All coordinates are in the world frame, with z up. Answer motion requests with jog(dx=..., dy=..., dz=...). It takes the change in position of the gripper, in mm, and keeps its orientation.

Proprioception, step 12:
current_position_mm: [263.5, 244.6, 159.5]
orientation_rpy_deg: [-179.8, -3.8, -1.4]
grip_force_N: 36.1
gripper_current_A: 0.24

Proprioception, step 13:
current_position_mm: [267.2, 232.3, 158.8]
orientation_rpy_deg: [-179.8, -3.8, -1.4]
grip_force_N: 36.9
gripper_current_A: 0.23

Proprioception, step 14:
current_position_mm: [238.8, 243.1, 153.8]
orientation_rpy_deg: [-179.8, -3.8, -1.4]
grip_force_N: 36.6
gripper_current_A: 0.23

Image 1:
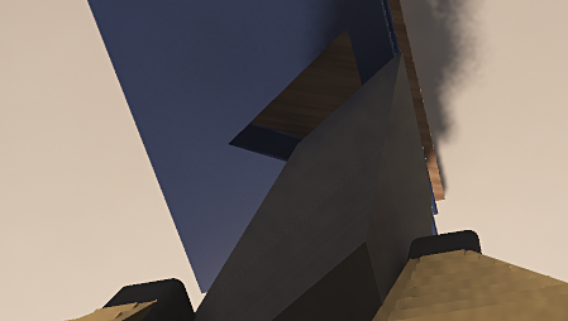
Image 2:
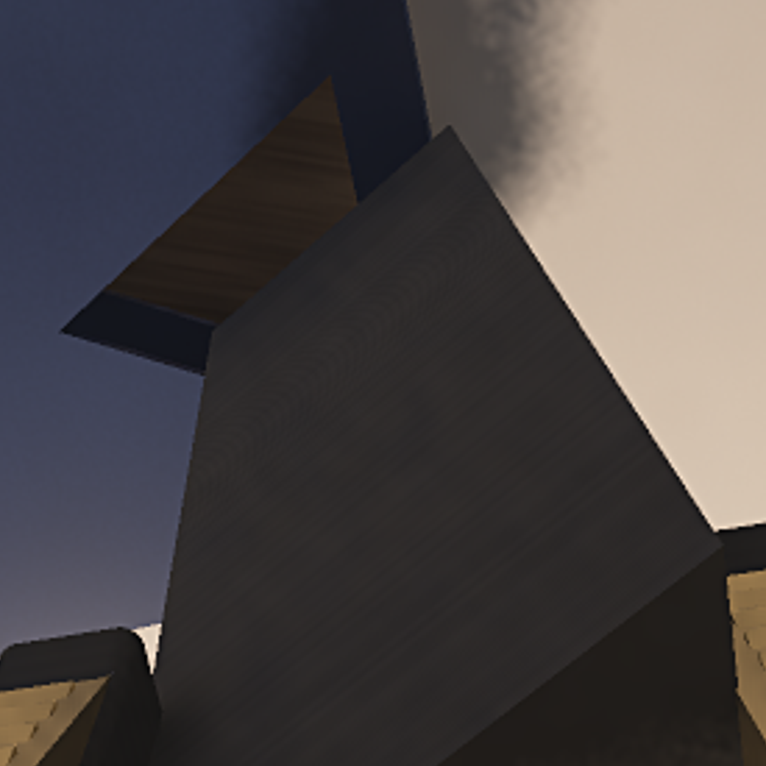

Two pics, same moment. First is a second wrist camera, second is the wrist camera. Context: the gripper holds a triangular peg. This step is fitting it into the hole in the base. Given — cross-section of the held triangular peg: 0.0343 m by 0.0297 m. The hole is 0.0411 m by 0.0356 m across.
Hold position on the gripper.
jog(dx=0.0, dy=0.0, dz=0.0)
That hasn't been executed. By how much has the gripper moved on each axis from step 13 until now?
[-28.4, 10.8, -5.0]
